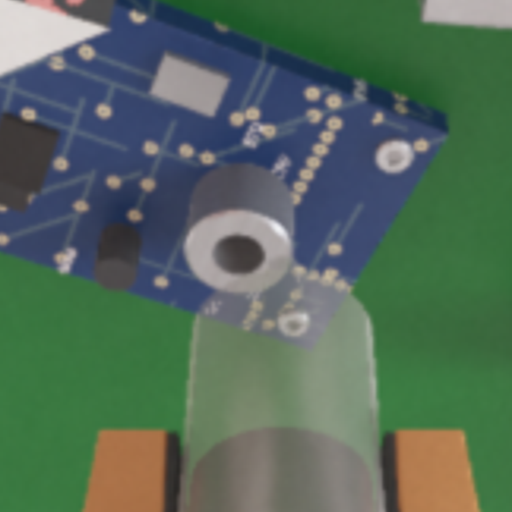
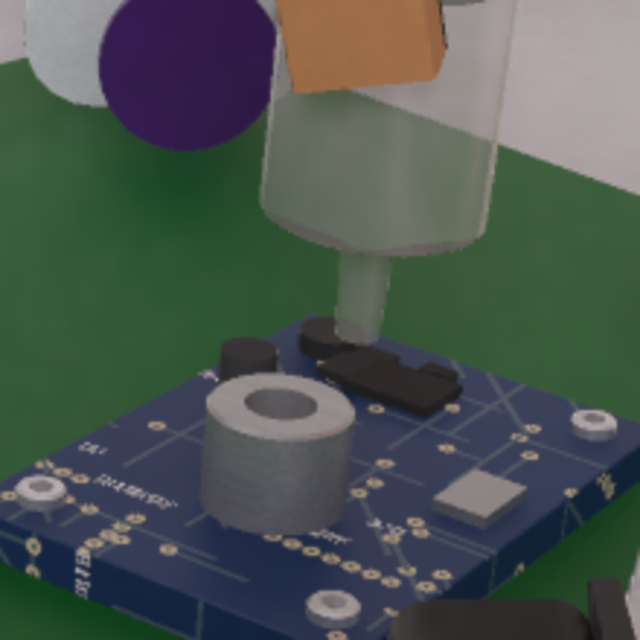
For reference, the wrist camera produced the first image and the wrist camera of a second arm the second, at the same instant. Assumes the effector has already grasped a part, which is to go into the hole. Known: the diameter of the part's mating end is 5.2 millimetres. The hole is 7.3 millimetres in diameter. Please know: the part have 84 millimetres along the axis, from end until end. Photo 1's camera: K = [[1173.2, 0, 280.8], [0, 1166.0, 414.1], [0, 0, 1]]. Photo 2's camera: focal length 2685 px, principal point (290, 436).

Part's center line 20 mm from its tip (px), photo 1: (282, 381)
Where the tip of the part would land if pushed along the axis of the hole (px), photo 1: (284, 212)
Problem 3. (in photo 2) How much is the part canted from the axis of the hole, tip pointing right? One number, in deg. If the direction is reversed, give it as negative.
-1.2
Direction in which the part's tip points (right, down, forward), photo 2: [-0.10, 0.88, 0.46]
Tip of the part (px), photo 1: (282, 268)
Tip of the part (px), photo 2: (356, 334)
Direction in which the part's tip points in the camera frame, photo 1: [0.00, -0.73, 0.69]
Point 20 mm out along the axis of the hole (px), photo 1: (230, 359)
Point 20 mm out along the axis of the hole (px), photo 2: (298, 214)
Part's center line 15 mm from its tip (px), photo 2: (375, 187)
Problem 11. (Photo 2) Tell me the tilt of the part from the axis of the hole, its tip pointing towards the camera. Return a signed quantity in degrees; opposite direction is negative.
-1.3
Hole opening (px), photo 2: (281, 403)
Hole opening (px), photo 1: (238, 255)
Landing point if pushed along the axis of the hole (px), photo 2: (345, 442)
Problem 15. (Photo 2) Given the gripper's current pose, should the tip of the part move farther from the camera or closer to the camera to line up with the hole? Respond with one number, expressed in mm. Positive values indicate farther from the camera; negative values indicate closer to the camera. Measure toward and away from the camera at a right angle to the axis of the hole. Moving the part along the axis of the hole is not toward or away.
+7.1
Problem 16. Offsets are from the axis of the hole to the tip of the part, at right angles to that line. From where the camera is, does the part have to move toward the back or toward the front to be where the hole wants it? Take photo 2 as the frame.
back
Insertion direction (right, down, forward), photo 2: [-0.08, 0.89, 0.44]
